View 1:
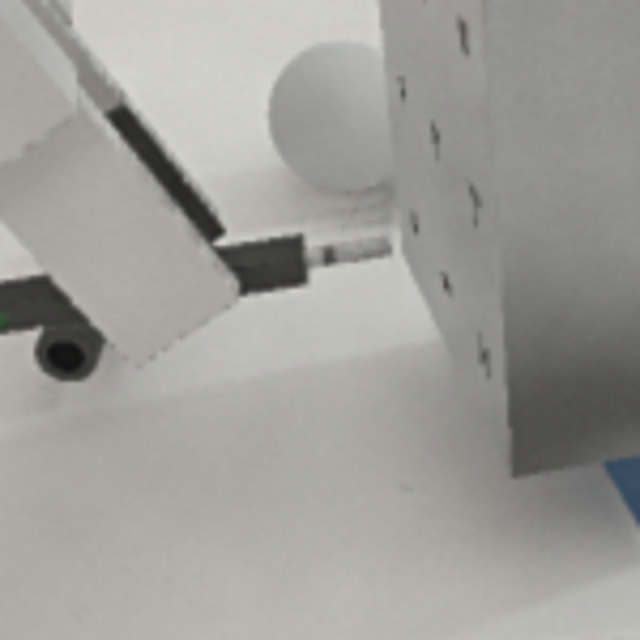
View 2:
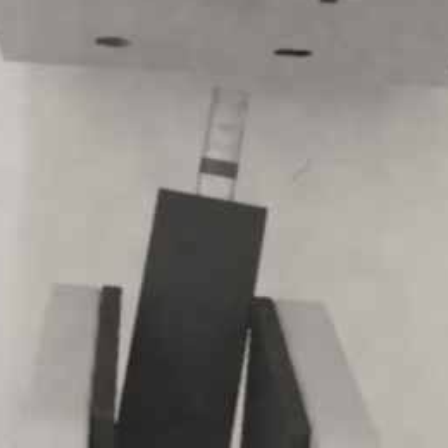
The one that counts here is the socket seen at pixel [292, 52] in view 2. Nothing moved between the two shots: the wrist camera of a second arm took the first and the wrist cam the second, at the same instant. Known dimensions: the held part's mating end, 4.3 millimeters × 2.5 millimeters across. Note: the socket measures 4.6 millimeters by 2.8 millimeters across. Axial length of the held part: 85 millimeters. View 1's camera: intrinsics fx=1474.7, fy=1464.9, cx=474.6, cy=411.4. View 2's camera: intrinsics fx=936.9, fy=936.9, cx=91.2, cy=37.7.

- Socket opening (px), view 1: (446, 283)
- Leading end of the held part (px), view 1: (391, 245)
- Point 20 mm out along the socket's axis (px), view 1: (307, 307)
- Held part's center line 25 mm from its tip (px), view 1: (219, 272)
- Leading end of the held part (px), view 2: (231, 91)
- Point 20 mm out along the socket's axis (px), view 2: (291, 220)
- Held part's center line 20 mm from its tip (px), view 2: (202, 266)
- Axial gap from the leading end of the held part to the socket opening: 6 mm
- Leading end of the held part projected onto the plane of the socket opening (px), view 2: (233, 40)
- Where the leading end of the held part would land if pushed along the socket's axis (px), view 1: (432, 238)
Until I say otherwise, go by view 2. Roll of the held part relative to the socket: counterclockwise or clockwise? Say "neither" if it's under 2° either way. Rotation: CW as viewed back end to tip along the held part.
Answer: Counterclockwise
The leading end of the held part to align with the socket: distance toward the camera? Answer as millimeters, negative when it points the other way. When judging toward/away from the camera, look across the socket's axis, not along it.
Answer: -5
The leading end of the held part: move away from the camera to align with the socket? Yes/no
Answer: Yes
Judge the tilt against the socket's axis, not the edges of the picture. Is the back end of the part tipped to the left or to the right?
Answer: left
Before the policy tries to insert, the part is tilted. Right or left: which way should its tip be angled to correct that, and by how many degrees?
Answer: Left, 8 degrees
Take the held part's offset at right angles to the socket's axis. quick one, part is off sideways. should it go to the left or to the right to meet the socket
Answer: to the right
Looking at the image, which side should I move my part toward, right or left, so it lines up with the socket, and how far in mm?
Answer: Right, 7 mm
